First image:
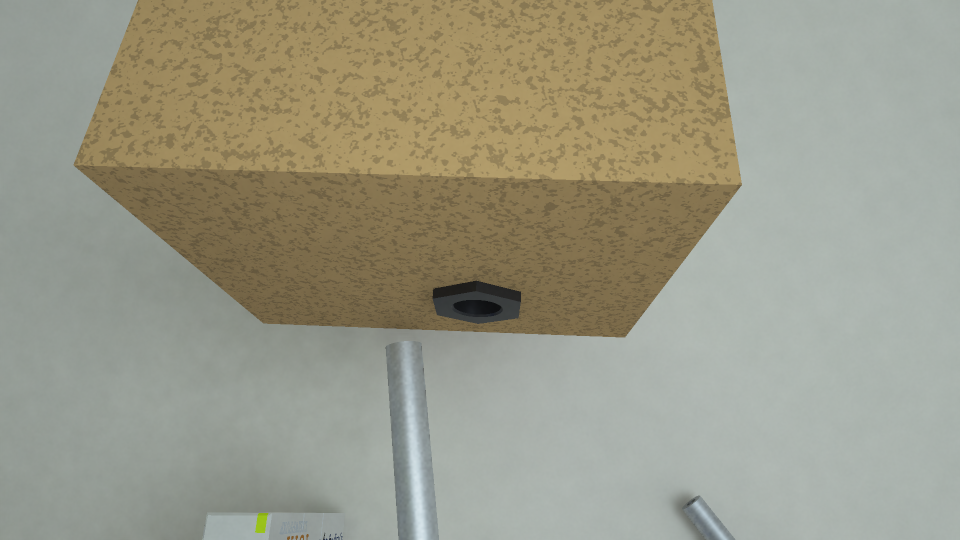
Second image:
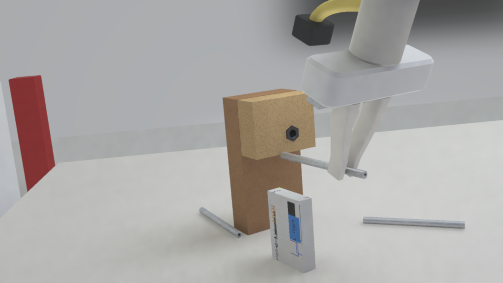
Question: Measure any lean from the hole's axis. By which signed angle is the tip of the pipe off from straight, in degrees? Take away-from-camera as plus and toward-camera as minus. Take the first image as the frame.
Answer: -2°
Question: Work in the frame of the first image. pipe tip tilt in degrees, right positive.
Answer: -10
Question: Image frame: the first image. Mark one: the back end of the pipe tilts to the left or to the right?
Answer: right
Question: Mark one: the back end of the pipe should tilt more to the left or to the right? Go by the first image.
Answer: left
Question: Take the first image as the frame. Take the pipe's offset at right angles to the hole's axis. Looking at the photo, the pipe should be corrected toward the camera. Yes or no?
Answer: Yes
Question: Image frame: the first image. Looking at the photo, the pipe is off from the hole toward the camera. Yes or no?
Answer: No
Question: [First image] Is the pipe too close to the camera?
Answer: No.
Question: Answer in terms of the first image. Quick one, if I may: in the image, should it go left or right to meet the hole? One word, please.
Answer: right
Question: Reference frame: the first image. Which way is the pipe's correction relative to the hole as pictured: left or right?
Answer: Right
